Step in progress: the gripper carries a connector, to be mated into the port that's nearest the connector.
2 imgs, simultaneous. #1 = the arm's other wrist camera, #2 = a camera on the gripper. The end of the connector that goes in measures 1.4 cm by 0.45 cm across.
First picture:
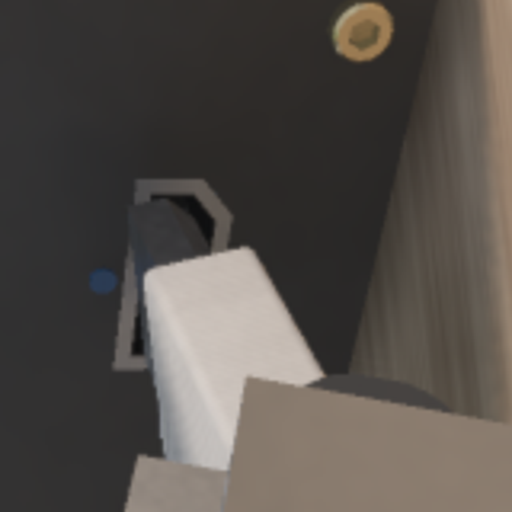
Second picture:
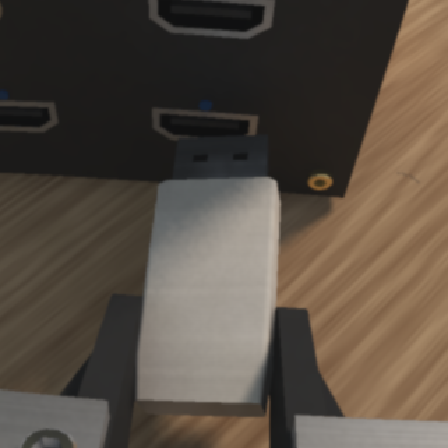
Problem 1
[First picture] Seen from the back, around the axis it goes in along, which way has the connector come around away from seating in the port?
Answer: Counterclockwise
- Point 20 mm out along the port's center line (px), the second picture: (193, 228)
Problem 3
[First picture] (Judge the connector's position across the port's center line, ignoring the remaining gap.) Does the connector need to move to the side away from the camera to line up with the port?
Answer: Yes
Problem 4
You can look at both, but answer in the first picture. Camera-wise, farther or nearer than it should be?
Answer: Nearer
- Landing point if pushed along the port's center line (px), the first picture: (149, 237)
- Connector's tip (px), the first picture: (166, 279)
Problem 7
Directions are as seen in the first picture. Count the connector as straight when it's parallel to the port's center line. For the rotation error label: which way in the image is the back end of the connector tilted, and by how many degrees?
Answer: Right, 3°
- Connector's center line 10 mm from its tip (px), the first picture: (210, 366)
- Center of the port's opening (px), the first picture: (173, 277)
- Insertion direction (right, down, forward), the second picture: [0.05, -0.87, 0.48]
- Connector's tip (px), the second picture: (224, 144)
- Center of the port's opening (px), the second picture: (204, 127)
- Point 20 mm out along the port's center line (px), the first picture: (246, 450)
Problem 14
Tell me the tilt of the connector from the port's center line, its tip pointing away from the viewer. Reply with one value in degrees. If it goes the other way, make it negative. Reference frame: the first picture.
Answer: -2
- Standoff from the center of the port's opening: 5.3 mm
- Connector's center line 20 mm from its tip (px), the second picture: (214, 256)
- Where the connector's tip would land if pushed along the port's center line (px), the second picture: (226, 119)
